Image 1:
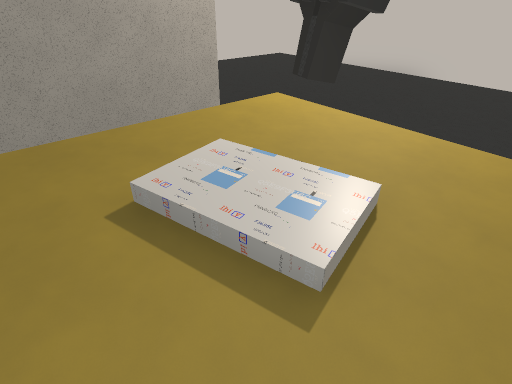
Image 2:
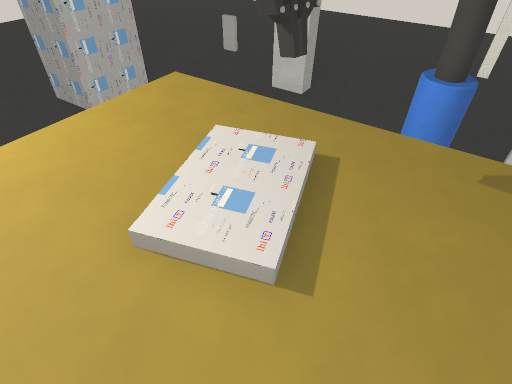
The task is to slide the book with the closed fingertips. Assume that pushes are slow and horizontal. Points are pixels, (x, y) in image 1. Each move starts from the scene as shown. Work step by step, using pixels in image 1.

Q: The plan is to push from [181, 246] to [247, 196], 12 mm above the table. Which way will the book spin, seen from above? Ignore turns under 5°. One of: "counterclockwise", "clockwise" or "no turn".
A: Center of mass: [255, 192]
Looking along the push, its line passes 2 mm left of the center of mass.
That leaves almost no lever to turn it.
Answer: no turn

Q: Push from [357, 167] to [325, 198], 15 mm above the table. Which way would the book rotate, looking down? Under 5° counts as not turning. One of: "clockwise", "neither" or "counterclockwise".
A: Center of mass: [255, 192]
Looking along the push, its line passes 59 mm left of the center of mass.
Pushing on the left turns it clockwise.
Answer: clockwise

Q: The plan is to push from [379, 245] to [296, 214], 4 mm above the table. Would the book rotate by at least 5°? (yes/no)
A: Center of mass: [255, 192]
Looking along the push, its line passes 1 mm left of the center of mass.
That leaves almost no lever to turn it.
Answer: no

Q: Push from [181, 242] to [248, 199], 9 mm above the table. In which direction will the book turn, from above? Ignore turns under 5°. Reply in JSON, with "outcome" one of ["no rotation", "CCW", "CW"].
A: Center of mass: [255, 192]
The line of the push goes through the center of mass.
That leaves almost no lever to turn it.
Answer: {"outcome": "no rotation"}

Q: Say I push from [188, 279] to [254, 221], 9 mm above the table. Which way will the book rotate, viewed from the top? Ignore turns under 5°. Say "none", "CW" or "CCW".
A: Center of mass: [255, 192]
Looking along the push, its line passes 23 mm right of the center of mass.
Pushing on the right turns it counterclockwise.
Answer: CCW
